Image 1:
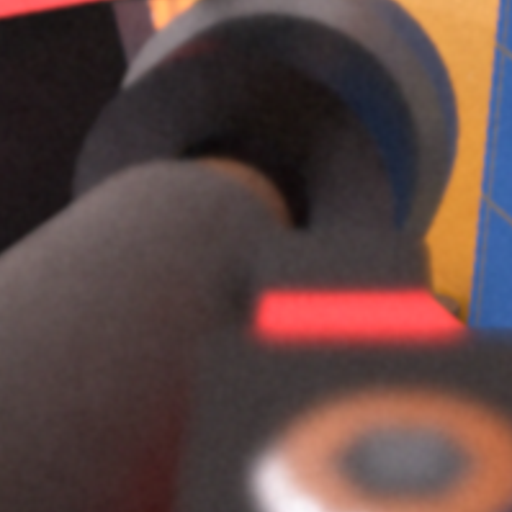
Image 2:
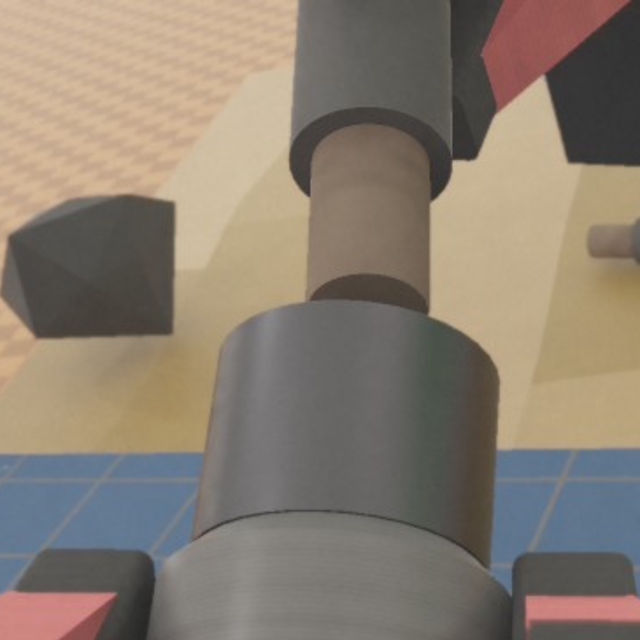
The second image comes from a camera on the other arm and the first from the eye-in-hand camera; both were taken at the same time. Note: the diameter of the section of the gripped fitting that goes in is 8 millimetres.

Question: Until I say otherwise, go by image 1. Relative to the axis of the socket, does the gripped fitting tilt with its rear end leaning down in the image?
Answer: No

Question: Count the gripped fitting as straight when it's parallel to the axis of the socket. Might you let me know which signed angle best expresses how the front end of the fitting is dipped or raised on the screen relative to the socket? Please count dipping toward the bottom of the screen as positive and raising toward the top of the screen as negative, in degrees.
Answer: +5.1°

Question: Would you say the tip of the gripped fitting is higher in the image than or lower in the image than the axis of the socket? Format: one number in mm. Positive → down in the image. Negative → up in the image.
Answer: 0
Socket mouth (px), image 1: (231, 212)
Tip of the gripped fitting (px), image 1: (216, 236)
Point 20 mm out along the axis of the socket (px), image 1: (145, 324)
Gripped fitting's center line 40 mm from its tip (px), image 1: (24, 451)
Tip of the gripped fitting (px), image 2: (368, 310)
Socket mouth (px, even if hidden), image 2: (360, 377)
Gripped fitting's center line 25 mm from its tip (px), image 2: (373, 28)
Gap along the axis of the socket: 5 mm
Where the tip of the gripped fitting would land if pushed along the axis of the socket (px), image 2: (361, 378)
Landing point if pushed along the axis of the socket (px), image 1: (234, 212)

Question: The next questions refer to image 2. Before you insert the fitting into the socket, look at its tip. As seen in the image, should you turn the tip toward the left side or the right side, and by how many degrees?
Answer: The left side, 3.8 degrees

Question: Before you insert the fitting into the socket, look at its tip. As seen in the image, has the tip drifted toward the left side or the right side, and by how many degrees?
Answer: The right side, 3.8 degrees
